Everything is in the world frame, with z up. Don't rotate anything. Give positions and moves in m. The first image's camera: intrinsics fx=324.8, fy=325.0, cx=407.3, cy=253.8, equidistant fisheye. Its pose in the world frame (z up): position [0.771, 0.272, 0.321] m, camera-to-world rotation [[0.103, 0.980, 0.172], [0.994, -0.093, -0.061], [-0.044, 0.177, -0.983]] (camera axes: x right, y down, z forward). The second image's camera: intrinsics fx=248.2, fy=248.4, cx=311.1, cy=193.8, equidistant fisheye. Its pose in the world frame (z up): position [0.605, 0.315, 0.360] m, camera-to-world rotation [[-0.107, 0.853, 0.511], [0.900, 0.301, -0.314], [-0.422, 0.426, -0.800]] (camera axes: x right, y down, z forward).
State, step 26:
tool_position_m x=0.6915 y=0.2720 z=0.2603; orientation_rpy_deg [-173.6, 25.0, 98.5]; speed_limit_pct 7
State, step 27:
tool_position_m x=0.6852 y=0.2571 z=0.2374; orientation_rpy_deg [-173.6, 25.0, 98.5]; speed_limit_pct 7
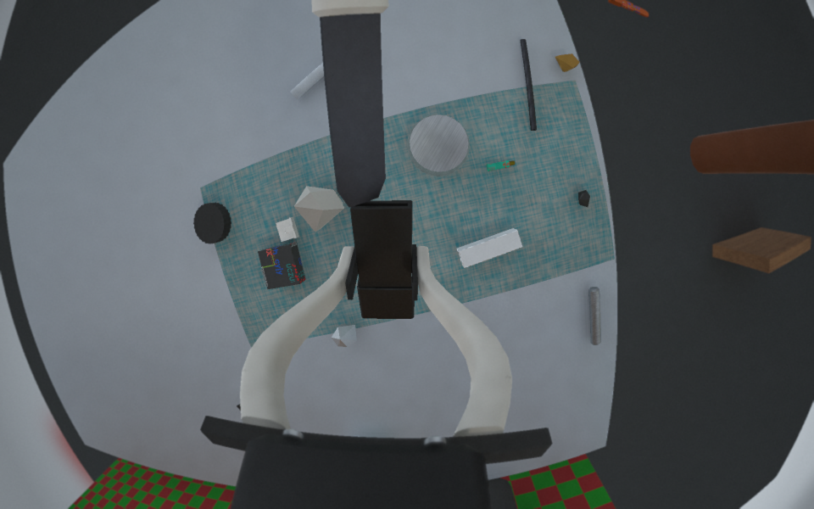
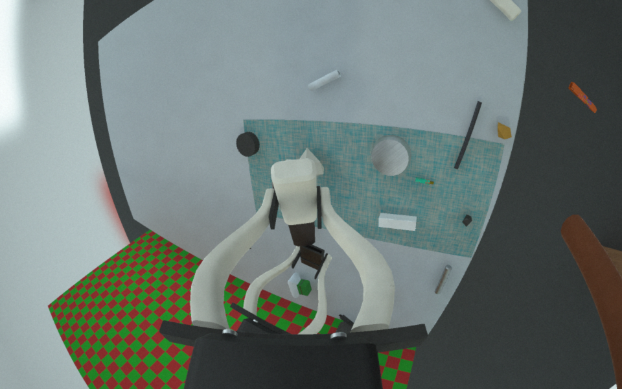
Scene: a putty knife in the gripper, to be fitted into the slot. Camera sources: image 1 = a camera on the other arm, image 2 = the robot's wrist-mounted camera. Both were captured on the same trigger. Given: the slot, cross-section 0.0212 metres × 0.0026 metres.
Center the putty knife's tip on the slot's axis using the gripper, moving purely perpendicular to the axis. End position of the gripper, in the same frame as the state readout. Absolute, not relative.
x=0.6853 y=0.2641 z=0.2360
